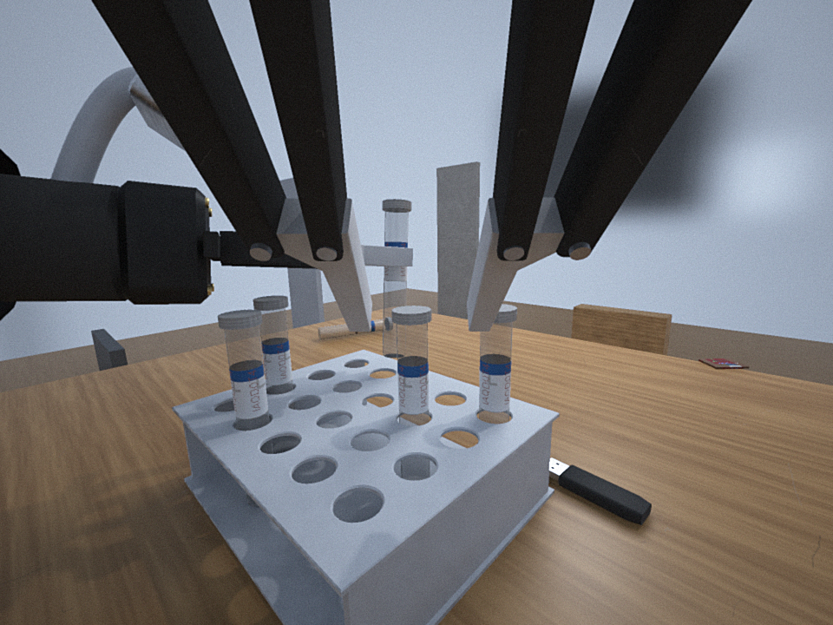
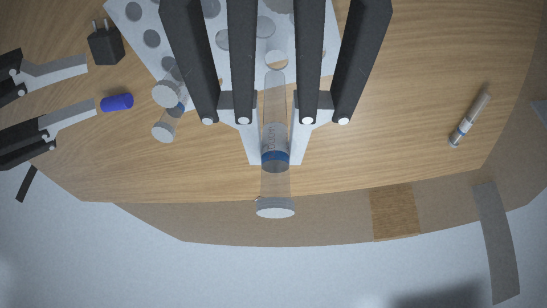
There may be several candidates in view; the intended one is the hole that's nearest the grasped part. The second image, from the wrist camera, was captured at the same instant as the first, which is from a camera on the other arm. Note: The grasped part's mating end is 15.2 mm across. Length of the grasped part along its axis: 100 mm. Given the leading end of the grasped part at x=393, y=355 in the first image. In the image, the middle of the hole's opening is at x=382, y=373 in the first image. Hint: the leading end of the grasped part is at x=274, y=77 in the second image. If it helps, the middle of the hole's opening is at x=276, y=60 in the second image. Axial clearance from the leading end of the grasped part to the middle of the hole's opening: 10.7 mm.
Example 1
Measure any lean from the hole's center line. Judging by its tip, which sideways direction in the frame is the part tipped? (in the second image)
Left
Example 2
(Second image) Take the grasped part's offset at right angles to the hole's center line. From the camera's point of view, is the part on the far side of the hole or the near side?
The far side
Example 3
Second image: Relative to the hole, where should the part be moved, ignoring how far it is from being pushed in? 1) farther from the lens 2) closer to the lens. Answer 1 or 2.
2
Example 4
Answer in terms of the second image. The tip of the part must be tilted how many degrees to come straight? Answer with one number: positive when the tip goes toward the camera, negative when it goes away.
-5°
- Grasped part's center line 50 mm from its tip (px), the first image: x=395, y=280
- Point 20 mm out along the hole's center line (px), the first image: x=381, y=344
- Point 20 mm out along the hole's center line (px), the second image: x=273, y=74
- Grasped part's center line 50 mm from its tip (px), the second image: x=275, y=130
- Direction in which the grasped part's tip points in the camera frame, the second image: [0.00, -0.86, 0.52]
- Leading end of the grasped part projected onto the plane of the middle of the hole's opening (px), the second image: x=276, y=69
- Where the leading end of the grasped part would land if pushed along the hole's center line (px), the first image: x=394, y=370
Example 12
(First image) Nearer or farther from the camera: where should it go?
nearer
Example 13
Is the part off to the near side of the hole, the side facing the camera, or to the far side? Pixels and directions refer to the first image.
far
